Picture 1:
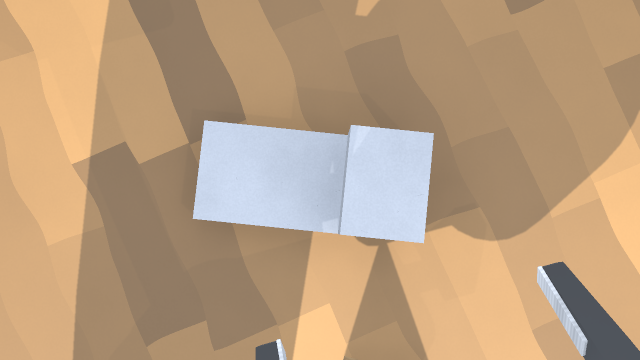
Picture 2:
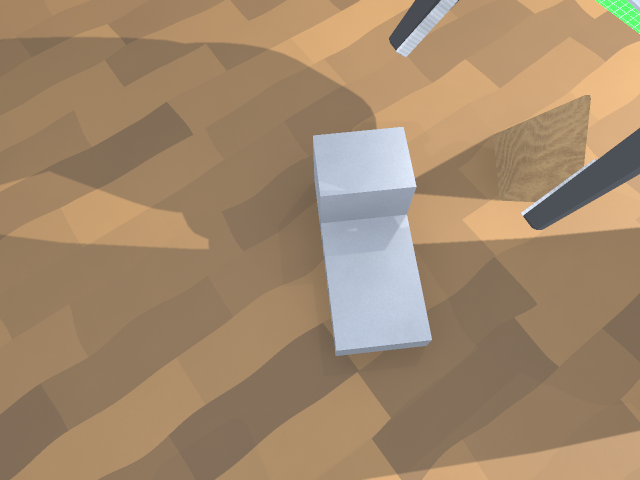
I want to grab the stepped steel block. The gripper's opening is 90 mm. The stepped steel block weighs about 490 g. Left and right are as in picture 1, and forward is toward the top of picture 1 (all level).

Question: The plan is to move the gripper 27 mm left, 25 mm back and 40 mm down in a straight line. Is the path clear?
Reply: No
